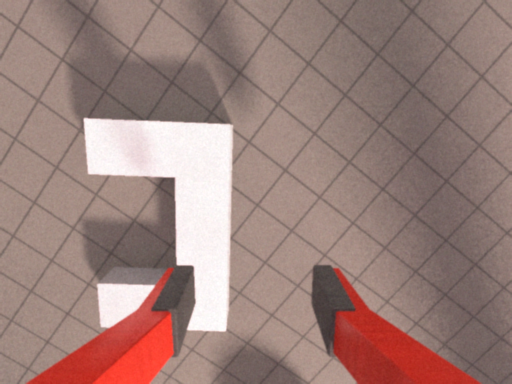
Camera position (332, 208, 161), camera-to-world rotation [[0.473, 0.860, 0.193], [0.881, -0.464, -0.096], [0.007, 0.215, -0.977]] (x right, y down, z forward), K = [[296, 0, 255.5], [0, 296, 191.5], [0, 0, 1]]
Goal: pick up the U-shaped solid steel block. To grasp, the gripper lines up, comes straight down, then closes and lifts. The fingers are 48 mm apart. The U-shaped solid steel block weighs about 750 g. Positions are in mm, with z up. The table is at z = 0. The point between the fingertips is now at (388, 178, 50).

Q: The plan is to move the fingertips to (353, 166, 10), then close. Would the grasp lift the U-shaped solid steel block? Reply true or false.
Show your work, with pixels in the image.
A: Open fingertips: (157, 202) and (249, 202)
Their height above the table: 10 mm
Way in: clear.
The fingers overlap it by 9 mm from their tips.
Width at the pads: 26 mm
Once gripped, the pads press on it head-on.
Weight: about 750 g
Center of mass: (177, 227), 20 mm horizontally from the middle of where it's gripped
The pads can hold that.
Answer: true
